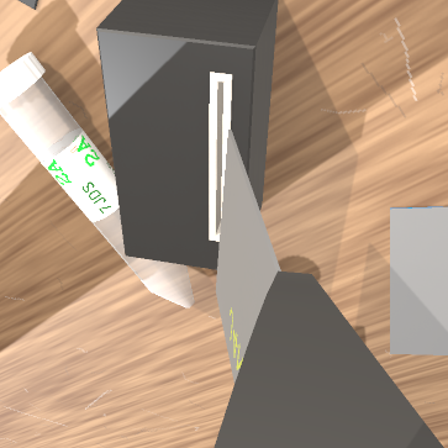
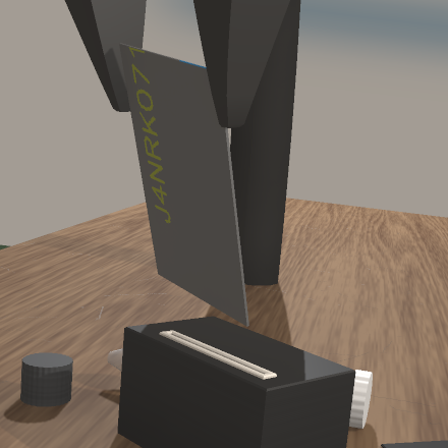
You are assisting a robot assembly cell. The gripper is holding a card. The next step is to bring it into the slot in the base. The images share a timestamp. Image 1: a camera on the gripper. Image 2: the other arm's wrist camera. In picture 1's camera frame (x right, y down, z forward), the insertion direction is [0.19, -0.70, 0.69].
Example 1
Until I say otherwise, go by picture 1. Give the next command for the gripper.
Swing the card's rear end 17° left and 12° to the far side, pivoting on its leading end. Roll it 3° counterclockwise, as seen from its rear end. Shift the card 6 mm left and 2 mm to the near side. Then slide it straight in.
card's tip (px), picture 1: (222, 217)
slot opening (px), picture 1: (218, 168)
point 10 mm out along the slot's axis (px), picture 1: (211, 186)
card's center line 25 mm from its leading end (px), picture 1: (235, 267)
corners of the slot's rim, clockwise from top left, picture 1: (217, 84), (223, 85), (220, 235), (215, 235)
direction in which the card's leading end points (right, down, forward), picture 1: [-0.15, -0.63, 0.76]
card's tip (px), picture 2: (201, 298)
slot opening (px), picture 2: (215, 351)
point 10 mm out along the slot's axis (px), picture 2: (217, 324)
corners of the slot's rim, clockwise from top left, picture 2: (169, 332), (172, 332), (266, 372), (262, 372)
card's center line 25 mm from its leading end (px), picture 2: (192, 236)
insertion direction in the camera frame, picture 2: [-0.12, 0.97, 0.20]
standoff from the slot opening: 19 mm
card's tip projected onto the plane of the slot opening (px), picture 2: (196, 350)
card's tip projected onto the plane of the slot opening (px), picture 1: (235, 181)
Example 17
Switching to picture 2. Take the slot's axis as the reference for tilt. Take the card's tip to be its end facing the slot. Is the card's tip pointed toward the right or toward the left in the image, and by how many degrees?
Toward the right, 11°
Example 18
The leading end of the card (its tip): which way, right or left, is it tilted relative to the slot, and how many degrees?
Right, 11°
